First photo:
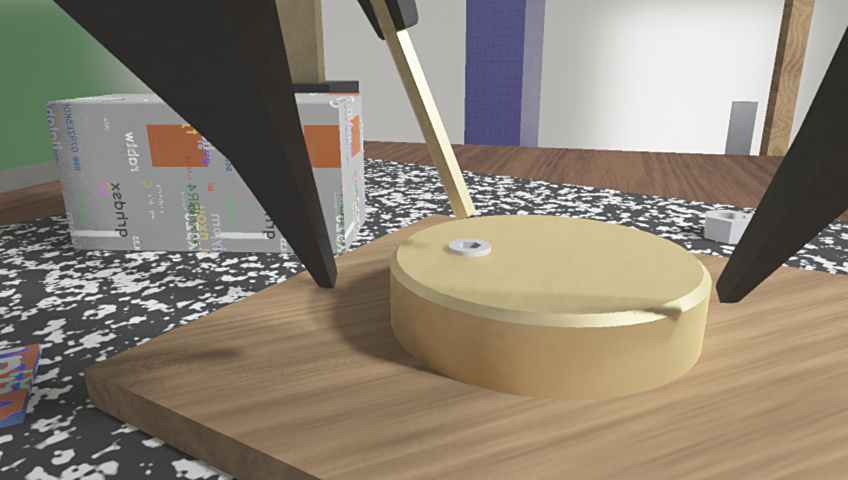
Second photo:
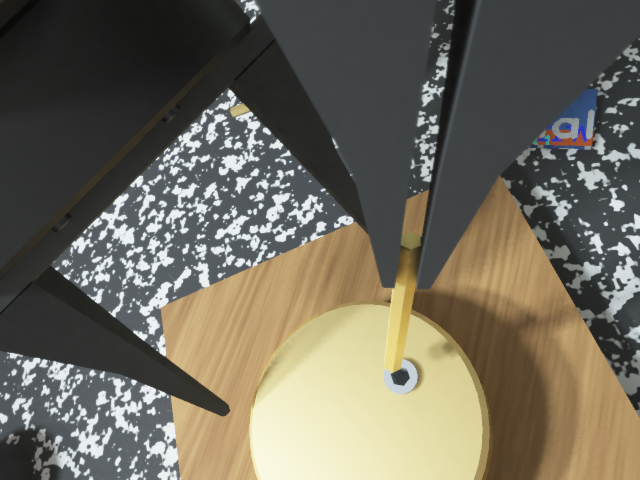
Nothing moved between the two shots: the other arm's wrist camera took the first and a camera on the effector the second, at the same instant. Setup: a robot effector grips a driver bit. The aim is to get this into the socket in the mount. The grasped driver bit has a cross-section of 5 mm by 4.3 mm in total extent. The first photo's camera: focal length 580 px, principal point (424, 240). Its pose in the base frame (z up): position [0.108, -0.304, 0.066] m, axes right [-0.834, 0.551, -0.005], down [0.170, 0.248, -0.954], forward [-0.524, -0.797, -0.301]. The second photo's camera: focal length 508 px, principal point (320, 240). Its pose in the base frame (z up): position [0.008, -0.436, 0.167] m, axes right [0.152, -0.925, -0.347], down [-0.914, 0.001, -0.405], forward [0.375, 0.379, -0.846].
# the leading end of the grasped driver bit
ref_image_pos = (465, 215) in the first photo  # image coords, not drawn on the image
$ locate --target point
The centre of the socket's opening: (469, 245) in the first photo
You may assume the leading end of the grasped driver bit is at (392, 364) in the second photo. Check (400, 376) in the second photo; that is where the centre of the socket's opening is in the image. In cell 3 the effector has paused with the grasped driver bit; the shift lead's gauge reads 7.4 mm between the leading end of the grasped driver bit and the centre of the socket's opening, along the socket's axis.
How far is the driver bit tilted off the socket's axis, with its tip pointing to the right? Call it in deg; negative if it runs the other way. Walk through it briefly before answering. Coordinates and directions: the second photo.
Tip at (392, 364)
50 mm back along its center line: (409, 249)
If it were straight, that would be at (330, 310)
The difference has a component of 76.5 px to the right
At about 5.24 px/mm, that's 76.5 / 5.24 = 14.6 mm
Its tail end leans asin(14.6 / 50) = 17° that way, so its tip points to the left
Final answer: -17

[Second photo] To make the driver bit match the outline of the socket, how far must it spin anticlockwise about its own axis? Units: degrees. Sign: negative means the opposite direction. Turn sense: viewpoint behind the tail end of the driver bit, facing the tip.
18

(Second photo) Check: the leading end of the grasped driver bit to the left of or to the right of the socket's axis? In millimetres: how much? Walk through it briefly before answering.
Tip at (392, 364), socket at (400, 376)
Gap along the axis ≈ 7.4 mm
Pushed straight in, it lands at (398, 369)
Its miss has a component of 1.3 px to the left
Scale that way ≈ 3.56 px/mm
Offset = 1.3 / 3.56 = 0.4 mm
Final answer: 0.4 mm left

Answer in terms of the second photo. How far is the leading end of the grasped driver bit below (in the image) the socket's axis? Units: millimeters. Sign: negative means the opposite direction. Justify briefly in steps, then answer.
Tip at (392, 364), socket at (400, 376)
Gap along the axis ≈ 7.4 mm
Pushed straight in, it lands at (398, 369)
Its miss has a component of 6.6 px toward the top of the picture
Scale that way ≈ 3.66 px/mm
Offset = 6.6 / 3.66 = 1.8 mm
Final answer: -1.8

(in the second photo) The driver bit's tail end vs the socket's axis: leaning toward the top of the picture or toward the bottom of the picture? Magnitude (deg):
13° up

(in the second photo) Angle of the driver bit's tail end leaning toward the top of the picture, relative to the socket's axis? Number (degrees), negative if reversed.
13
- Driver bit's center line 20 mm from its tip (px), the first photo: (432, 130)
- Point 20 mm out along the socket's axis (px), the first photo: (471, 157)
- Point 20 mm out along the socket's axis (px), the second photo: (382, 361)
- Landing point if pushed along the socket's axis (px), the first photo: (465, 247)
